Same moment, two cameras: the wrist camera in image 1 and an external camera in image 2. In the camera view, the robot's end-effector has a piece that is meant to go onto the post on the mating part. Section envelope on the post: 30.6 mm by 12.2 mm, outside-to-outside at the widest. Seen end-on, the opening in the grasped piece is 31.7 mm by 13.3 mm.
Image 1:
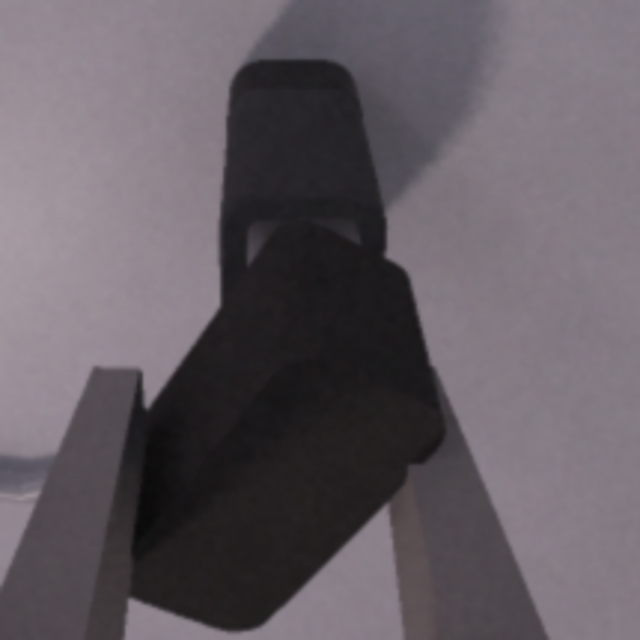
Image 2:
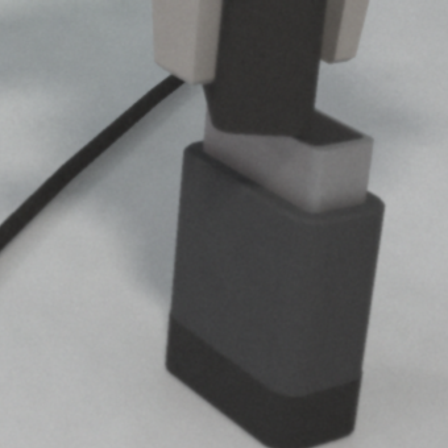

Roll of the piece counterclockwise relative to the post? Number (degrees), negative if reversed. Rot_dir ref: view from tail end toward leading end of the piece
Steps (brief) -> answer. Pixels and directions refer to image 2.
Across its leading end, its midline runs from [204, 96] to [300, 100]
Matched to the post, that would run from [213, 104] to [290, 92]
So it's rolled about 31° clockwise
Final answer: -31
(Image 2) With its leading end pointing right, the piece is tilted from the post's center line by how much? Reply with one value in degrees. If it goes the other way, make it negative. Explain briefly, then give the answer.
Leading end at [252, 98]
10 mm back along its center line: [258, 38]
If it were straight, that would be at [258, 38]
The difference has a component of 0.0 px right
At about 6.27 px/mm, that's 0.0 / 6.27 = 0.0 mm
Its tail end leans asin(0.0 / 10) = 0° that way
Final answer: 0
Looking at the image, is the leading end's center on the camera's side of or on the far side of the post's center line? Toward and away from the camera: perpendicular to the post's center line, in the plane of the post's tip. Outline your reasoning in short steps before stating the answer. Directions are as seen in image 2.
Image 2: leading end at [252, 98], post at [288, 114]
Image 1: leading end at [267, 363], post at [304, 389]
Let g be the gap along the axis, d the offset away from image 2's camera, and s the offset to the right in image 2
s ≈ -6.1 mm
In image 2 it looks 2.0 mm out along the axis: 0.94 g + 0.34 d = 2.0
In image 1 it looks -2.9 mm out along the axis: 0.64 g - 0.56 d + 0.53 s = -2.9
Solving: g = 1.7 mm, d = 1.3 mm
Final answer: far side
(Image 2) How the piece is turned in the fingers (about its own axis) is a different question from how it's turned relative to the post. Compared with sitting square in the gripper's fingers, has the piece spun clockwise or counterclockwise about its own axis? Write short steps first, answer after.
Across its leading end, its midline runs from [204, 96] to [300, 100]
Square in the fingers, that would run from [213, 104] to [290, 92]
So it's rolled about 31° clockwise
Final answer: clockwise
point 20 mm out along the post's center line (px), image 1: [312, 524]
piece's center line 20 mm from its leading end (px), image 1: [268, 502]
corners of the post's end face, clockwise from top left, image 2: [203, 89], [261, 80], [378, 140], [318, 152]
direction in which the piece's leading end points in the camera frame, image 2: [-0.08, 0.89, 0.46]
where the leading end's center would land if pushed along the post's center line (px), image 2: [251, 108]
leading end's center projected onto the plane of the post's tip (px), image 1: [267, 354]
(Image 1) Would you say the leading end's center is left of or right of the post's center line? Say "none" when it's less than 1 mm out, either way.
left
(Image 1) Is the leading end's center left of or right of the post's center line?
left
